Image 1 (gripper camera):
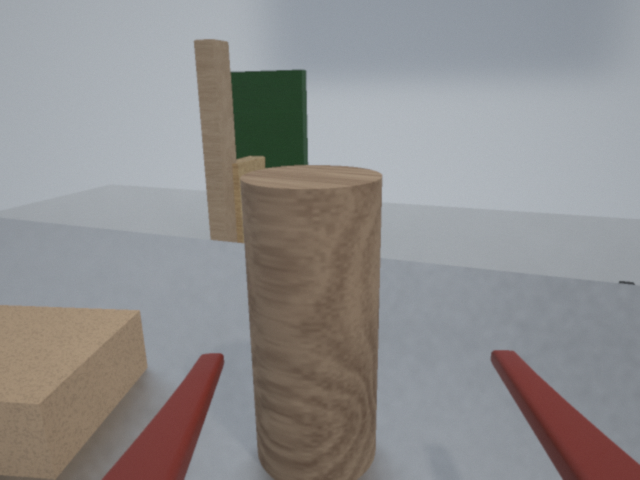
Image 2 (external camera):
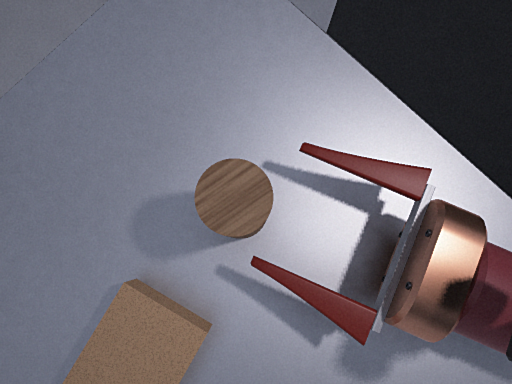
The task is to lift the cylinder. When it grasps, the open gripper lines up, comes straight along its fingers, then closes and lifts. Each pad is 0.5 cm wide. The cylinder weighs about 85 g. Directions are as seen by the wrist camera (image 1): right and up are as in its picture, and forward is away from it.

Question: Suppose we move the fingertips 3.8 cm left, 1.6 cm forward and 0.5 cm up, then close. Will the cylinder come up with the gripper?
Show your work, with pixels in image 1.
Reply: Open fingertips: (114, 332) and (354, 330)
Their height above the table: 5.0 cm
Way in: a finger hits the cylinder at (357, 347).
Answer: No

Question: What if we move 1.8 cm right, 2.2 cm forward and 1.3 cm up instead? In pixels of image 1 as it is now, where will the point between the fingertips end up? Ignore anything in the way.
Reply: (404, 302)

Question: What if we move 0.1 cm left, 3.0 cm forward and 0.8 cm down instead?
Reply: (348, 359)

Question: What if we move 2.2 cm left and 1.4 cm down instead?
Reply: (280, 407)

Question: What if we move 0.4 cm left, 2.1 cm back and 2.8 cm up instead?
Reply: (349, 266)

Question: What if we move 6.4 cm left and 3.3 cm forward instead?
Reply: (171, 335)

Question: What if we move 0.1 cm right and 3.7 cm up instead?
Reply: (359, 230)

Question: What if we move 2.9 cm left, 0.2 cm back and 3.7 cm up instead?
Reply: (255, 229)
